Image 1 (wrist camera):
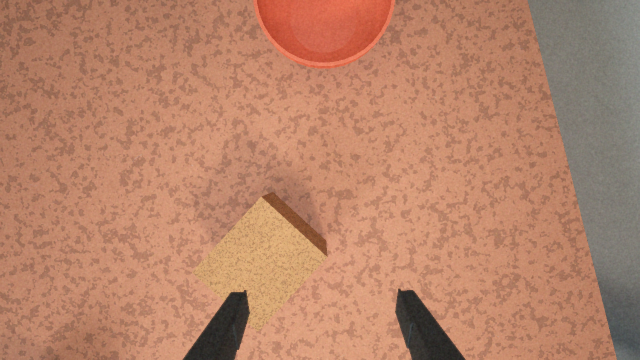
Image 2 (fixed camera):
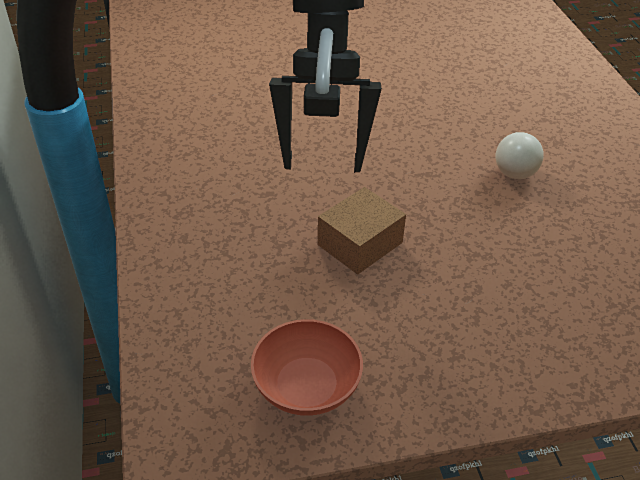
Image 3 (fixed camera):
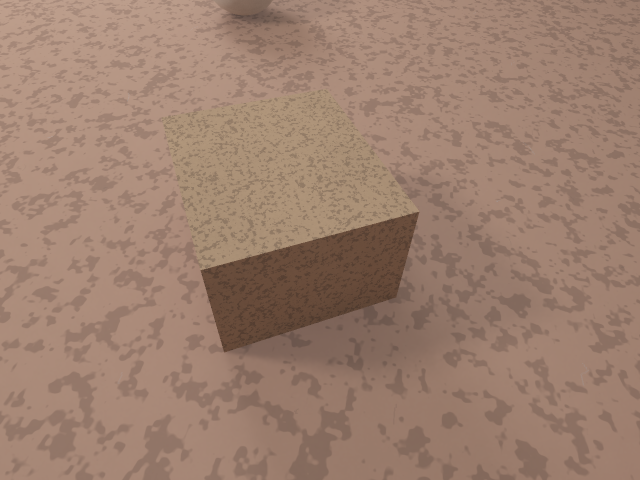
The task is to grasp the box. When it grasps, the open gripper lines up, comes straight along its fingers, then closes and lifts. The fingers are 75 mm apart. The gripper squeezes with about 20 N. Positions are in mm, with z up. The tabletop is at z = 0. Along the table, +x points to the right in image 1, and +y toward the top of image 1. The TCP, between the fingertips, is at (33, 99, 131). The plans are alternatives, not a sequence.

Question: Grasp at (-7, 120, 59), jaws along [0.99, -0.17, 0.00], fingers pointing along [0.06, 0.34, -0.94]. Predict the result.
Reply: The fingers miss it, and close on air.

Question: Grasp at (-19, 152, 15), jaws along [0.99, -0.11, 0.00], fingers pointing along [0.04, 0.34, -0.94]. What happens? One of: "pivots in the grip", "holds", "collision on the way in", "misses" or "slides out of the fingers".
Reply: slides out of the fingers

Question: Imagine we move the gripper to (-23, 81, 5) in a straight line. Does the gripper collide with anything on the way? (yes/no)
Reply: yes
